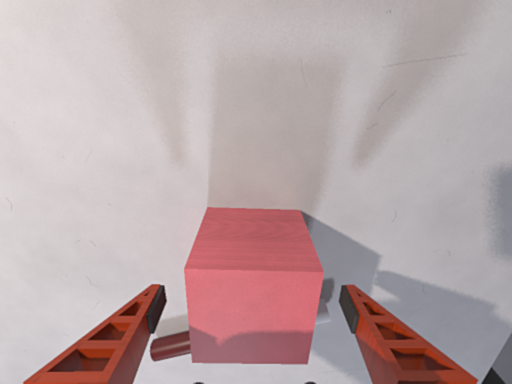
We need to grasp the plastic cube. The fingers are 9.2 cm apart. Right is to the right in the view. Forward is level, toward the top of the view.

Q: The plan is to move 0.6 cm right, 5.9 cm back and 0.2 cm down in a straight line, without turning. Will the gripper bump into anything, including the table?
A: No
